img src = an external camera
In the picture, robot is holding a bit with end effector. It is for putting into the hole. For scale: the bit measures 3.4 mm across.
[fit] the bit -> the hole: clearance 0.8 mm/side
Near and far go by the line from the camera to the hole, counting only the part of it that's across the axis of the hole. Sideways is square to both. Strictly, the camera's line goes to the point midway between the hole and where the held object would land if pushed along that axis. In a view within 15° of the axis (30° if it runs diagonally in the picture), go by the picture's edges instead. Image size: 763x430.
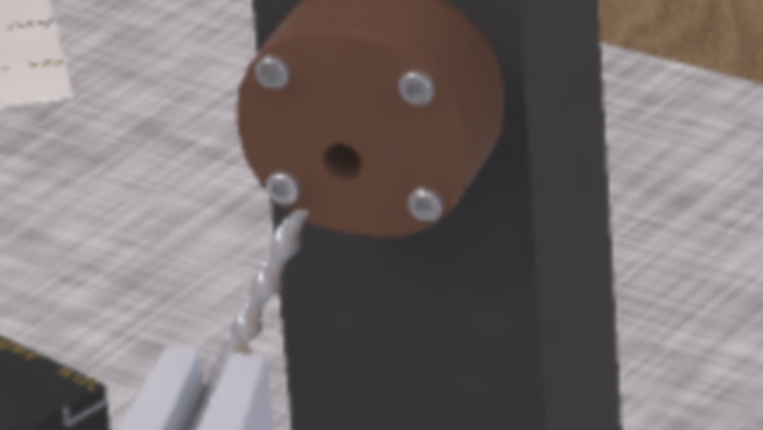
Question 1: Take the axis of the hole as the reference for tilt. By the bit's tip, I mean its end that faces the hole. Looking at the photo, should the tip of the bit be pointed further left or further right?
It should be pointed further right.

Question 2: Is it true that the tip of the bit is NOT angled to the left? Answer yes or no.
no

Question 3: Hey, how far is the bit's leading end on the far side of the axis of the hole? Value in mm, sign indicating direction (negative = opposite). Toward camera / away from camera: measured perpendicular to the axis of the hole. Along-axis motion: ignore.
-4.1

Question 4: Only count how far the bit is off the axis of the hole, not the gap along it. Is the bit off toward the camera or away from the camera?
toward the camera
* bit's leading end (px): [297, 217]
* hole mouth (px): [342, 161]
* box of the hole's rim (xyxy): [323, 143, 361, 179]
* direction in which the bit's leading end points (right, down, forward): [0.26, -0.51, 0.82]
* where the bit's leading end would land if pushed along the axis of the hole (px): [356, 138]
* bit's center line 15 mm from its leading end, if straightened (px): [250, 281]
